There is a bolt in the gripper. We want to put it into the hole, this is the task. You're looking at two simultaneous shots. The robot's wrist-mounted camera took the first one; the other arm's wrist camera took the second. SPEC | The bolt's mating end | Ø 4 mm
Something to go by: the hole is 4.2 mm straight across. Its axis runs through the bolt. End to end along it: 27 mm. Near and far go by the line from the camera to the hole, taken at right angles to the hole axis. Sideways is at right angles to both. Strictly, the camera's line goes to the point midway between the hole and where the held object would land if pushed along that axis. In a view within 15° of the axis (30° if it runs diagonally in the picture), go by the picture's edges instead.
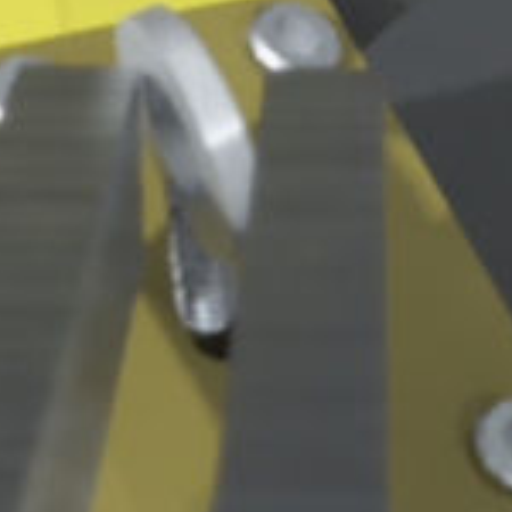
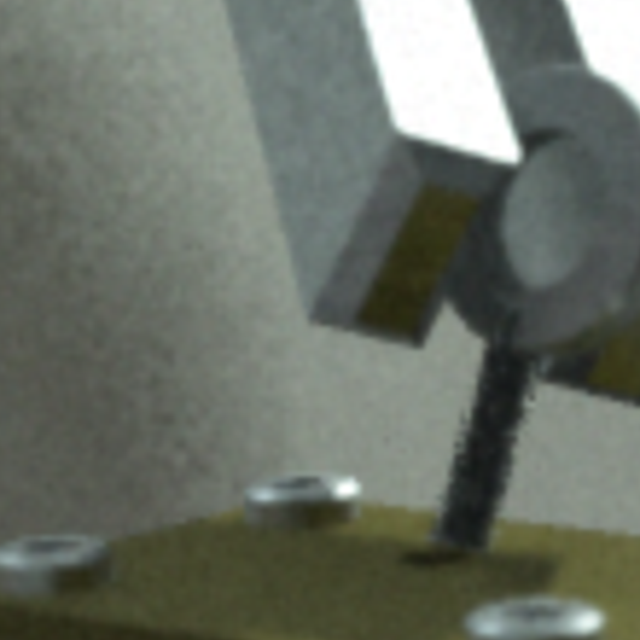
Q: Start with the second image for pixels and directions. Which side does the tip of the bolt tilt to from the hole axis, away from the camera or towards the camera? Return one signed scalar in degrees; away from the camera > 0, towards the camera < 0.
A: -6.5

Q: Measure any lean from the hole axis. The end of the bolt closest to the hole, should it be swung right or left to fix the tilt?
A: It should be swung right.

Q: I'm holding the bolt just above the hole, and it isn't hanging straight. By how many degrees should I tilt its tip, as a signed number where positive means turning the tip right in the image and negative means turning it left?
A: 17.6°

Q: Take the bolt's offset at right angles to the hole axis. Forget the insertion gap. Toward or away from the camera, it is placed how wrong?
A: Too much toward the camera

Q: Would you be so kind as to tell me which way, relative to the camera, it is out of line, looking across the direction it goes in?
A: Toward the camera
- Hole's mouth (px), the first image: (219, 333)
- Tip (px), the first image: (207, 307)
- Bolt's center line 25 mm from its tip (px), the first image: (185, 66)
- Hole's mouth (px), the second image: (432, 558)
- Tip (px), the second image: (458, 547)
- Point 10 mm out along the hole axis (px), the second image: (427, 378)
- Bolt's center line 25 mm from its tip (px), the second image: (585, 98)
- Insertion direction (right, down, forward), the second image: [0.05, 0.93, 0.36]
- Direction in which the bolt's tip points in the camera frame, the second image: [-0.26, 0.93, 0.26]
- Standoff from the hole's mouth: 0.7 mm
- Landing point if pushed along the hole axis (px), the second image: (459, 560)
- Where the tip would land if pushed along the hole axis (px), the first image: (204, 312)
